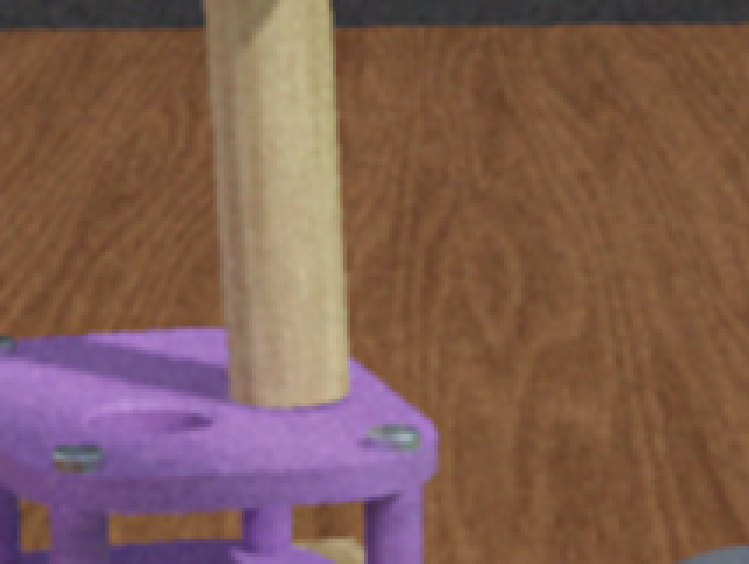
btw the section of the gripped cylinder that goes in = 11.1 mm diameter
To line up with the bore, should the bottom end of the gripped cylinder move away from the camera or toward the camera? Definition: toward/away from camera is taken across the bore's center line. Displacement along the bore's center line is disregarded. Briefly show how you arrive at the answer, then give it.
Bottom at (289, 393), bore at (150, 416)
Gap along the axis ≈ 0.5 mm
Pushed straight in, it lands at (289, 398)
Its miss has a component of 17.8 px away from the camera
Scale that way ≈ 2.63 px/mm
Offset = 17.8 / 2.63 = 6.8 mm
Final answer: Toward

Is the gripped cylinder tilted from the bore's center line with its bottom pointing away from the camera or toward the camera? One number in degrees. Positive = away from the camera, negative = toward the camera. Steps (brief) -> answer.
If it were straight, the gripped cylinder would be seen about 76° from end-on
It's seen about 77° from end-on
Its tail end leans 77 - 76 = 1° away from the camera, so its bottom points toward the camera
Final answer: -1

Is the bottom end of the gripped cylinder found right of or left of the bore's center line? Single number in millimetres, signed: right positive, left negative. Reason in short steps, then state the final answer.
Bottom at (289, 393), bore at (150, 416)
Gap along the axis ≈ 0.5 mm
Pushed straight in, it lands at (289, 398)
Its miss has a component of 139.5 px right
Scale that way ≈ 10.97 px/mm
Offset = 139.5 / 10.97 = 12.7 mm
Final answer: 12.7

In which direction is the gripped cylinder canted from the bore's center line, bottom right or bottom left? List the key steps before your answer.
Bottom at (289, 393)
30 mm back along its center line: (271, 70)
If it were straight, that would be at (290, 69)
The difference has a component of 19.2 px left
At about 11.17 px/mm, that's 19.2 / 11.17 = 1.7 mm
Its tail end leans asin(1.7 / 30) = 3° that way, so its bottom points right
Final answer: Right
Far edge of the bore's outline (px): (151, 401)
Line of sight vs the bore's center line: 76°
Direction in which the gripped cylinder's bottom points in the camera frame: [0.09, 0.97, 0.24]
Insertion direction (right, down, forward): [0.03, 0.97, 0.25]
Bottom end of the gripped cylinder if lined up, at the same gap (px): (150, 411)
